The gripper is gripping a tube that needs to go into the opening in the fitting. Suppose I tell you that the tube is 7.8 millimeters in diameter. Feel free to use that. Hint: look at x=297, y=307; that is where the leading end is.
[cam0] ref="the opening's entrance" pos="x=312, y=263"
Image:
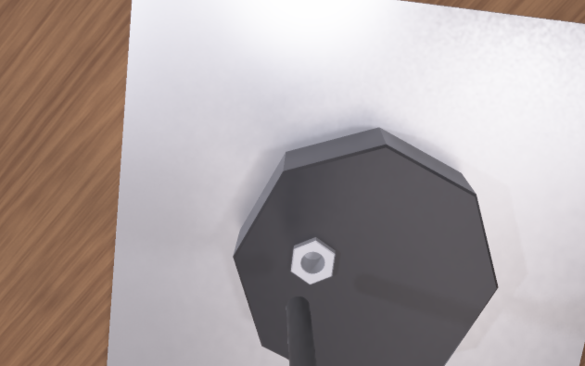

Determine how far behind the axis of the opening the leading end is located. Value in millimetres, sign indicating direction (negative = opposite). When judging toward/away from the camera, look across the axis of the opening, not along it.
1.1

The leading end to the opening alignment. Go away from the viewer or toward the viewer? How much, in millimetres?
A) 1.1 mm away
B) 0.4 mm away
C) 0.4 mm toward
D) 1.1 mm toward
D

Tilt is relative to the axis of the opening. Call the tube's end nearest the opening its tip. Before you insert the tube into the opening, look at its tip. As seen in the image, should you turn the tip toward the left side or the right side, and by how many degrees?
The right side, 4 degrees
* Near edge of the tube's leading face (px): x=298, y=296
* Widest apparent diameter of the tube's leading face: 24 px
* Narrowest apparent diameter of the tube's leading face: 21 px
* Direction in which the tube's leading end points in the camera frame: [-0.07, -0.20, 0.98]
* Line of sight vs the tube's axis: 31°
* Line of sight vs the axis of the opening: 27°
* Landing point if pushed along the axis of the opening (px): x=299, y=265
